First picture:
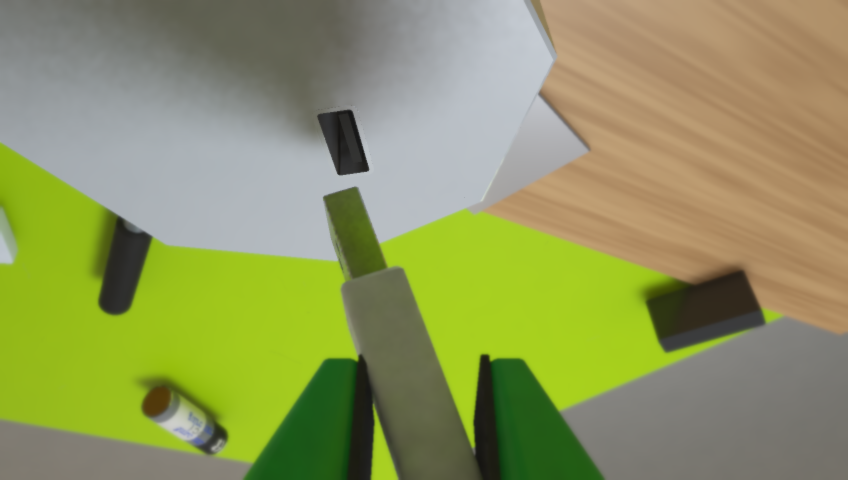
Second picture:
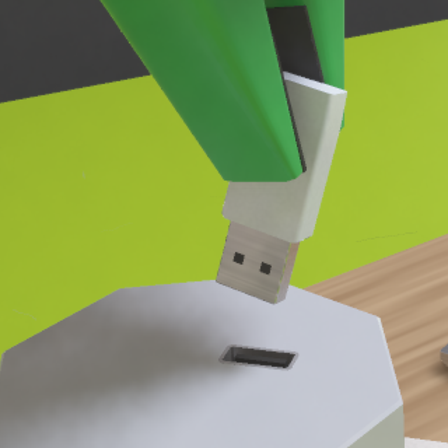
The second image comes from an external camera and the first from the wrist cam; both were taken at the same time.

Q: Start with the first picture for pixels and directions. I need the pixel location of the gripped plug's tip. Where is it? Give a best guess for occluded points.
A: [343, 213]

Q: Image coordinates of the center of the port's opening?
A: [344, 144]

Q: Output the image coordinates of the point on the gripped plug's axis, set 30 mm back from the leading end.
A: [423, 440]

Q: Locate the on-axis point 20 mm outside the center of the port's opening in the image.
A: [344, 258]

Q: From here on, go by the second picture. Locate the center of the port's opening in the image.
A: [258, 357]

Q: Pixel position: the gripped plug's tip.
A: [250, 291]

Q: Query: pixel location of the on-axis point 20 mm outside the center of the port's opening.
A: [251, 257]

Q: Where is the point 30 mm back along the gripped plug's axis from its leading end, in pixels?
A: [291, 128]

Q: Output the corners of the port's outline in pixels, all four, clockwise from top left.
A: [230, 346], [295, 354], [287, 368], [221, 360]

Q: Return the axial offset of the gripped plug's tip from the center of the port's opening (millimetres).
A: 13.3 mm

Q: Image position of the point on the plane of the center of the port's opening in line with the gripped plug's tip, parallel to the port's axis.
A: [255, 356]

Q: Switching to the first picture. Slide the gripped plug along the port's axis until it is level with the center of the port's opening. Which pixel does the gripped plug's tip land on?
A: [343, 140]

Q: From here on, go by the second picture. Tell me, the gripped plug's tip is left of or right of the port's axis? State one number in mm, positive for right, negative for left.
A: -0.6

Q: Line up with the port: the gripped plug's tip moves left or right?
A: right

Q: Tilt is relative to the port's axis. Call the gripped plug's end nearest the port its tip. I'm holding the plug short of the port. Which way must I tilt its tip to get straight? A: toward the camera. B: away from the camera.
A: B

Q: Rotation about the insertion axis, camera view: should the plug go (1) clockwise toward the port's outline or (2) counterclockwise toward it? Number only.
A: 2

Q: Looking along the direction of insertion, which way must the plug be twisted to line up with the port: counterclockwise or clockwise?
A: counterclockwise

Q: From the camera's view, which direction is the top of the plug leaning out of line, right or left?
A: Right
